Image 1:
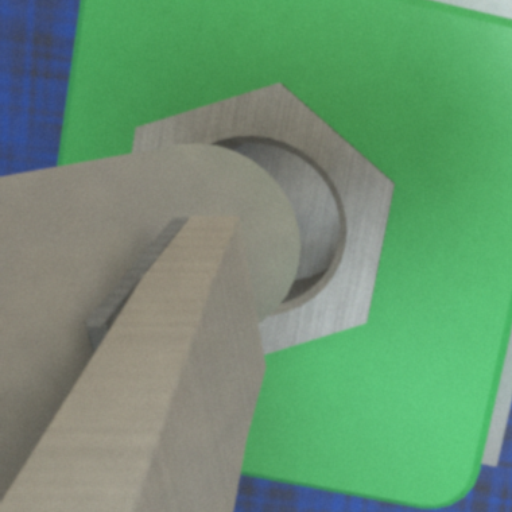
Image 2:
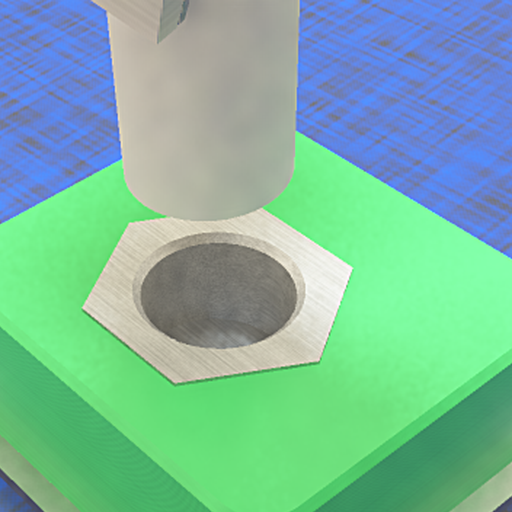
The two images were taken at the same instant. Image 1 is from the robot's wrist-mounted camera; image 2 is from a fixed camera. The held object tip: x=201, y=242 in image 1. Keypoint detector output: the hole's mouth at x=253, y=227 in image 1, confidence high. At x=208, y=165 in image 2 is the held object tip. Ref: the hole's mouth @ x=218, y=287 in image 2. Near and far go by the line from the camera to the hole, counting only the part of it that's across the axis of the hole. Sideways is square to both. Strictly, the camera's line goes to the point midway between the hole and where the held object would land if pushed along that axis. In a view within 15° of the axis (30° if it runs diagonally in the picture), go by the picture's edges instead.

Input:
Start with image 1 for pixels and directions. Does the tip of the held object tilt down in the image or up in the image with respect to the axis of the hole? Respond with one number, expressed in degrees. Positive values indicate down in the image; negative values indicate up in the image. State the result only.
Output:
+3

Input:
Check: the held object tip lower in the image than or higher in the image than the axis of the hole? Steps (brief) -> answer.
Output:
Tip at x=201, y=242, hole at x=253, y=227
Gap along the axis ≈ 34.0 mm
Pushed straight in, it lands at x=252, y=212
Its miss has a component of 13.7 px up in the image
Scale that way ≈ 4.55 px/mm
Offset = 13.7 / 4.55 = 3.0 mm
So: higher

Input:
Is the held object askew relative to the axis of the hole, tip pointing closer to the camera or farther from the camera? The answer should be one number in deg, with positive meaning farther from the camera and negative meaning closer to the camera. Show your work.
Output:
If it were straight, the held object would be seen about 21° from end-on
It's seen about 24° from end-on
Its tail end leans 24 - 21 = 3° farther from the camera, so its tip points closer to the camera
So: -3
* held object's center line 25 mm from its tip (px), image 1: x=141, y=269
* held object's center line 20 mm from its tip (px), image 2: x=205, y=86
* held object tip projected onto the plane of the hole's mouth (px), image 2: x=206, y=282

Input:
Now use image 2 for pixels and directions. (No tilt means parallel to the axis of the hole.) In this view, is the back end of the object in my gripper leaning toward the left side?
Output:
Yes
